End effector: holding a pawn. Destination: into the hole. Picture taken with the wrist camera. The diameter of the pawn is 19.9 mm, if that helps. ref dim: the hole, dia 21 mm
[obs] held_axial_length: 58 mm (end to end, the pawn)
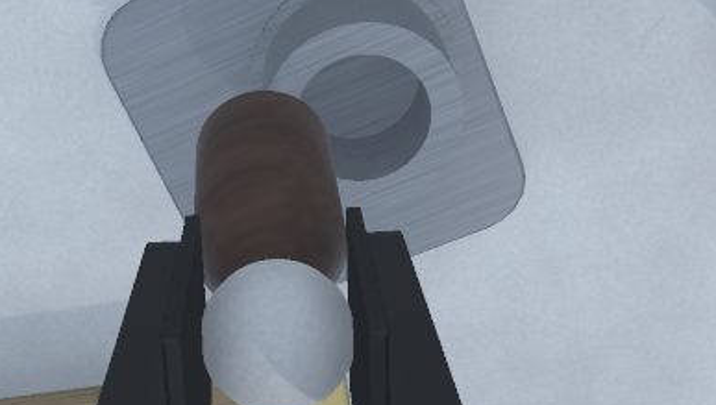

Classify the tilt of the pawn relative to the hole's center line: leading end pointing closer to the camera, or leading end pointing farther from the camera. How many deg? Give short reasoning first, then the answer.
If it were straight, the pawn would be seen about 24° from end-on
It's seen about 25° from end-on
Its back end leans 25 - 24 = 1° farther from the camera, so its leading end points closer to the camera
=> Closer, 1 degree

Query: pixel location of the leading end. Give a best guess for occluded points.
[262, 151]

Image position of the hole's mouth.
[362, 119]

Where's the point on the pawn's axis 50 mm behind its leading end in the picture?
[277, 339]

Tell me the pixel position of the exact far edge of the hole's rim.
[367, 180]

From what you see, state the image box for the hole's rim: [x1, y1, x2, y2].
[294, 54, 431, 180]

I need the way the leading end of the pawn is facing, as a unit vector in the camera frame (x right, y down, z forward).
[0.03, -0.54, 0.84]

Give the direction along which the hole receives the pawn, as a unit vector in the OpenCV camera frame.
[0.06, -0.52, 0.85]

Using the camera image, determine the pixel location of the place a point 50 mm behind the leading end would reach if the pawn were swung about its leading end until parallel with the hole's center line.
[264, 332]

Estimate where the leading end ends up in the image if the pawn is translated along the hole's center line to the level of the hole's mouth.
[262, 124]

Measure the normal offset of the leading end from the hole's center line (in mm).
15.5 mm
